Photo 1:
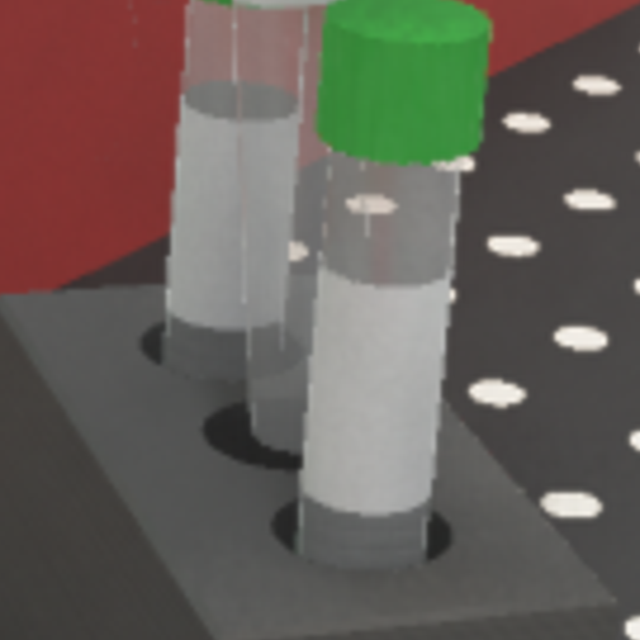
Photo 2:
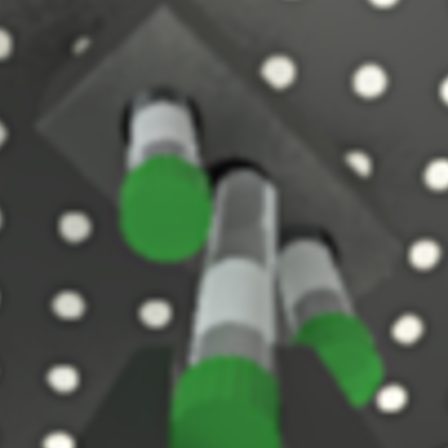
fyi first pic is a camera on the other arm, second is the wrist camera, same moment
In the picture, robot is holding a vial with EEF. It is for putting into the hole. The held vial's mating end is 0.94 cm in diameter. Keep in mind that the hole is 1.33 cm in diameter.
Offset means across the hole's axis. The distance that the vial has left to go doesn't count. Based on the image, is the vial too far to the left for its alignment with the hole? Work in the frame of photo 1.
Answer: No

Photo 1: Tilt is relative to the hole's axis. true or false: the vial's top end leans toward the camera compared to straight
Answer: false

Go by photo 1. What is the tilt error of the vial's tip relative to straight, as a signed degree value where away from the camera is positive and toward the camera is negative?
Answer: -3°

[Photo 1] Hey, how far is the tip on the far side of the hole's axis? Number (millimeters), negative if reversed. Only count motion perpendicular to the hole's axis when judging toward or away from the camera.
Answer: -0.9

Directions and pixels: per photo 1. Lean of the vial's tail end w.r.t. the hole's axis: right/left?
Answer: left

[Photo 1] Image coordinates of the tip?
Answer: x=312, y=432

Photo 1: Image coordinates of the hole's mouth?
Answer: x=289, y=433

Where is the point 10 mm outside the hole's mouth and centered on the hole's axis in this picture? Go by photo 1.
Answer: x=299, y=313

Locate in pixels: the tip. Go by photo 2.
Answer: x=245, y=195

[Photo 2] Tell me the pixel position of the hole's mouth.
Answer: x=233, y=194

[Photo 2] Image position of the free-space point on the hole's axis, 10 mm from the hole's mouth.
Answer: x=238, y=217

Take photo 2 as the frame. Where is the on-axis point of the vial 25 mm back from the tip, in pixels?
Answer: x=240, y=259

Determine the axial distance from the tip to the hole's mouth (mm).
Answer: 0.7

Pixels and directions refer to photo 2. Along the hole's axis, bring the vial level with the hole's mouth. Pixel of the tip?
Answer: x=245, y=194

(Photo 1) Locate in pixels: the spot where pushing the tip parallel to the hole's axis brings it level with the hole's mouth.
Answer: x=311, y=440
